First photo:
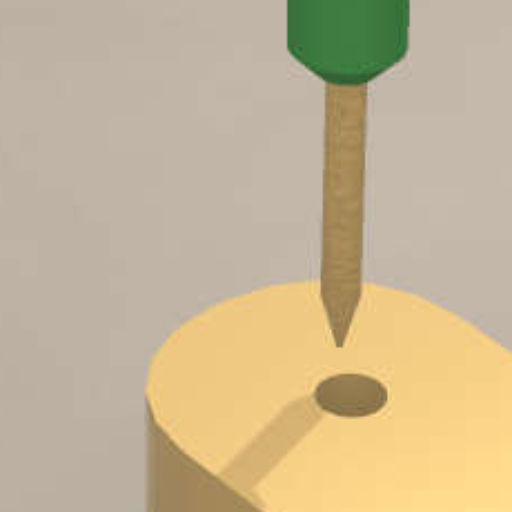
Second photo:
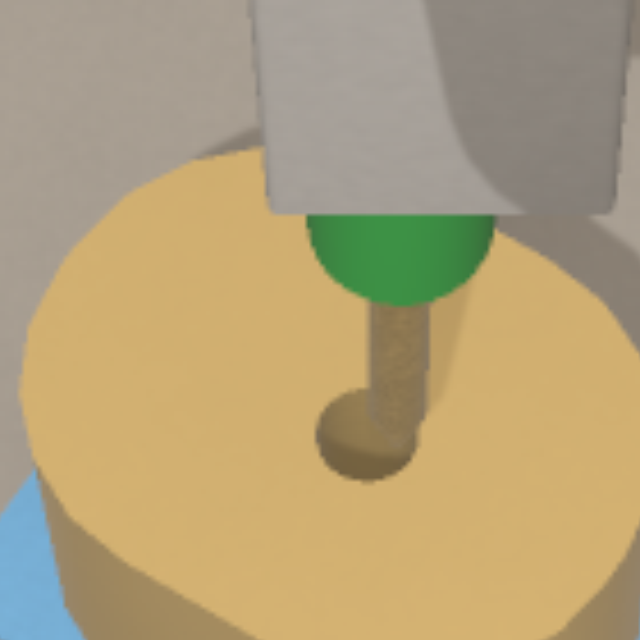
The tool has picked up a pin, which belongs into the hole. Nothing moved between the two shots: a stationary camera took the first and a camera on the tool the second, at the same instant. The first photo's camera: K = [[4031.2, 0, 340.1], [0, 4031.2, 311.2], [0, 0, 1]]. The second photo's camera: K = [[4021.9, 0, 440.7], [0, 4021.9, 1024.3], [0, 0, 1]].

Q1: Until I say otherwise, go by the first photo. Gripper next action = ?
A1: Tilt the pin's back end 4 deg nearer to the camera, pivoting on its tip. Shift the pin 0.9 mm to the right and 2.1 mm nearer to the camera. Then slide it straight in.

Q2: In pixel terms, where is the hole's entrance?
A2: (351, 395)

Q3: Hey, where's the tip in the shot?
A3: (339, 346)

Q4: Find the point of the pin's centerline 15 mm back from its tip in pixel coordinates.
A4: (344, 151)

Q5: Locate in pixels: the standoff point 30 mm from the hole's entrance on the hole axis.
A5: (363, 10)

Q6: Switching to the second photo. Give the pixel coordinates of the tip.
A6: (396, 443)

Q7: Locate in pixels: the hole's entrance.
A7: (367, 434)

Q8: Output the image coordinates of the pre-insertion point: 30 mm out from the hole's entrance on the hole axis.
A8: (353, 92)

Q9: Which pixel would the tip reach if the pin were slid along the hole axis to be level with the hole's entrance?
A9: (397, 468)

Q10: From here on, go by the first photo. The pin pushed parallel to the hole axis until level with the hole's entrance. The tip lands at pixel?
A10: (338, 376)

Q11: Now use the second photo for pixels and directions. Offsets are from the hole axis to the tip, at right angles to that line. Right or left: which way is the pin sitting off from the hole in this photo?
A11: right

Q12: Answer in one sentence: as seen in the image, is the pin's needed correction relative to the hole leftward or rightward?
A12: Its needed correction is leftward.
